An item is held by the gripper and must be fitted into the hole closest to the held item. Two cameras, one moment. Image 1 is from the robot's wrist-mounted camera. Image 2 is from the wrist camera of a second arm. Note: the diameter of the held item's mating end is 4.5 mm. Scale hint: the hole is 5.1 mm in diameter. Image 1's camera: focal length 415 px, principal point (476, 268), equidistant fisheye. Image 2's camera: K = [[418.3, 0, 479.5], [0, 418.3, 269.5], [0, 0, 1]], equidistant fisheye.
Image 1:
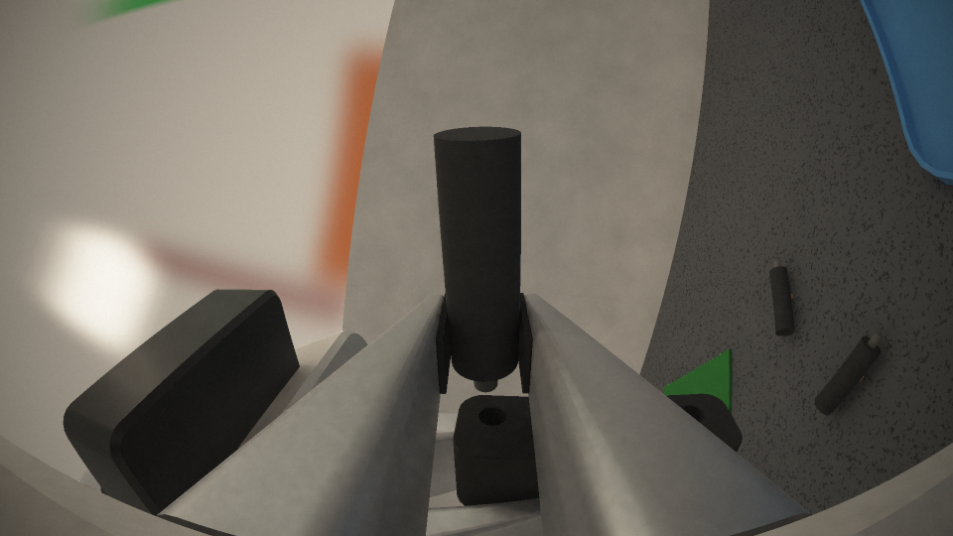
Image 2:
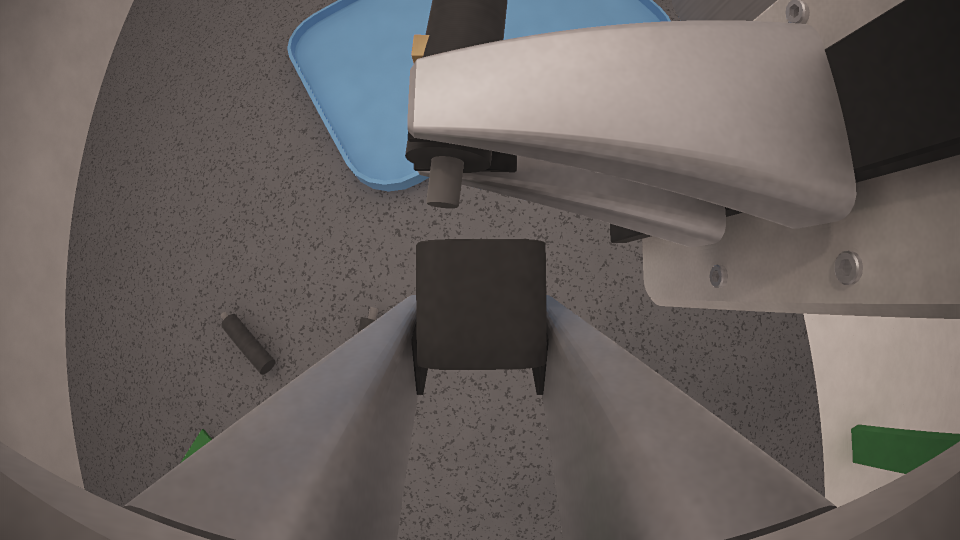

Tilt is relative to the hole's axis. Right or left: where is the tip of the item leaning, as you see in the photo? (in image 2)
left

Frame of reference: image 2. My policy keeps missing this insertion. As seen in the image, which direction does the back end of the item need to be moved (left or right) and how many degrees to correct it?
Left, 6.2 degrees

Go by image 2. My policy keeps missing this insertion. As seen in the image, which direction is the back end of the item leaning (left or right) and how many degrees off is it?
Right, 6.2 degrees

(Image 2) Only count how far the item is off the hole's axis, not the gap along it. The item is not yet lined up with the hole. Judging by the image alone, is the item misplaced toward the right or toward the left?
Toward the left

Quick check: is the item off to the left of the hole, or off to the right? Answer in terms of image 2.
It's off to the left.

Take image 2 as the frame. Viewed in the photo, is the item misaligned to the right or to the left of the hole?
Left

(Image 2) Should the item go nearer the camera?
No

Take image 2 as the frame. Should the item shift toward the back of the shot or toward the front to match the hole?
Toward the back
